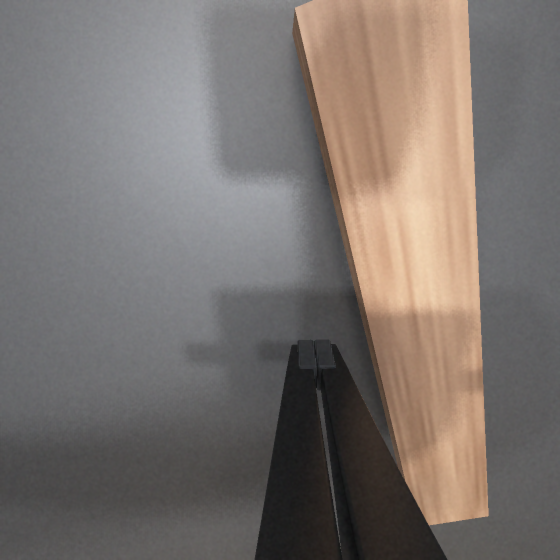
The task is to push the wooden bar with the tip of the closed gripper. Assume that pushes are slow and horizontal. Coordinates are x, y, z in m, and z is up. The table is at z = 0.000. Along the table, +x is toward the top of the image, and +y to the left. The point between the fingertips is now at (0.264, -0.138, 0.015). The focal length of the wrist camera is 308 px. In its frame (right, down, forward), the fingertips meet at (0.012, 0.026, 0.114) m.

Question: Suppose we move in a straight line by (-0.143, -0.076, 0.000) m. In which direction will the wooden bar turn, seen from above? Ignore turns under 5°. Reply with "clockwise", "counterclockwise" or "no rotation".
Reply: no rotation

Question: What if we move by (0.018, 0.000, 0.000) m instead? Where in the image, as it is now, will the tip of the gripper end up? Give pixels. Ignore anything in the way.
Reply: (315, 310)

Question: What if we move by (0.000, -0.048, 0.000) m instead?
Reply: (443, 351)

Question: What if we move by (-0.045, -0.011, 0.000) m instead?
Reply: (334, 432)
